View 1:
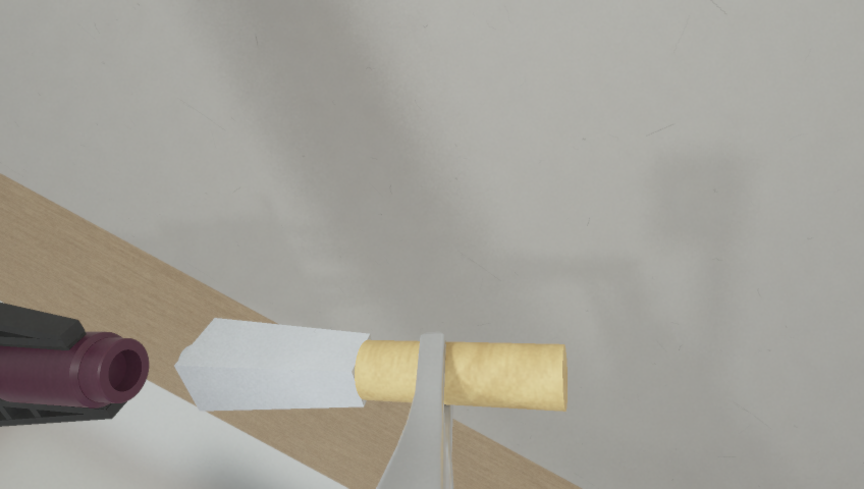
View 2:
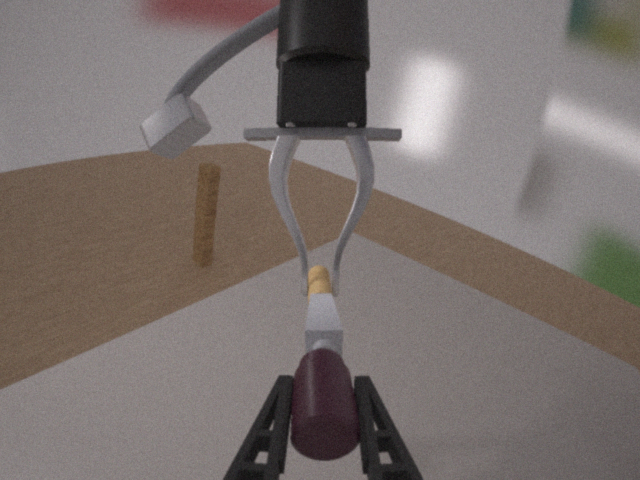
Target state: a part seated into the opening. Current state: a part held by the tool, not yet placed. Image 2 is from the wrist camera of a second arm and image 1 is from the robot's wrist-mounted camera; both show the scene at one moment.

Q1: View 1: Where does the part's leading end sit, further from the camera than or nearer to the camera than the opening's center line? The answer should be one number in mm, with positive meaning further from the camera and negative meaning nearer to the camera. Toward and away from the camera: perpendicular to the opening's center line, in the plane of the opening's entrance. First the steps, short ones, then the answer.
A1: View 1: tip at (190, 362), opening at (125, 370)
View 2: tip at (324, 355), opening at (321, 367)
Let g be the gap along the axis, d the offset away from view 1's camera, and s the offset downward in view 1
s ≈ -2.6 mm
In view 1 it looks 14.6 mm out along the axis: 0.7 g + 0.71 d + 0.01 s = 14.6
In view 2 it looks 4.8 mm out along the axis: 0.57 g - 0.59 d + 0.57 s = 4.8
Solving: g = 16.0 mm, d = 4.8 mm
Final answer: 4.8

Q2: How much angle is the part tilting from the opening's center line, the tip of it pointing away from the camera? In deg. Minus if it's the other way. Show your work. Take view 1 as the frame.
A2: If it were straight, the part would be seen about 50° from end-on
It's seen about 50° from end-on
Its back end leans 50 - 50 = 0°
Final answer: 0

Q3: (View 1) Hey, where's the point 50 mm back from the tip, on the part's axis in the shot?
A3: (366, 369)

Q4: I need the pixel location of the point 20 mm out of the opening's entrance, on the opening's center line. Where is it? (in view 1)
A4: (188, 373)

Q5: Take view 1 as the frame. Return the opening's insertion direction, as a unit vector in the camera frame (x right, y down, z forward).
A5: [-0.95, 0.04, 0.30]

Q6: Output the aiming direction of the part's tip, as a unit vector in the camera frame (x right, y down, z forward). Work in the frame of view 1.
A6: [-0.95, 0.04, 0.30]

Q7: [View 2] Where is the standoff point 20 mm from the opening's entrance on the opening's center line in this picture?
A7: (320, 339)

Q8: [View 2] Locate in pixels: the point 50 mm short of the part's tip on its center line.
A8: (320, 304)

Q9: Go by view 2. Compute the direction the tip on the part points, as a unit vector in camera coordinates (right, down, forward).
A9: [0.03, 0.25, -0.97]

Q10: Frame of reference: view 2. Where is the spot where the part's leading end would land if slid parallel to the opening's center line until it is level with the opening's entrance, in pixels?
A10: (326, 378)

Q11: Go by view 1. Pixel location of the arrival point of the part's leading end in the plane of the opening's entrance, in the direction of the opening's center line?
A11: (141, 360)

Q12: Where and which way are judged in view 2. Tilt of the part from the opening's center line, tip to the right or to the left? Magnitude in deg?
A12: 0 deg
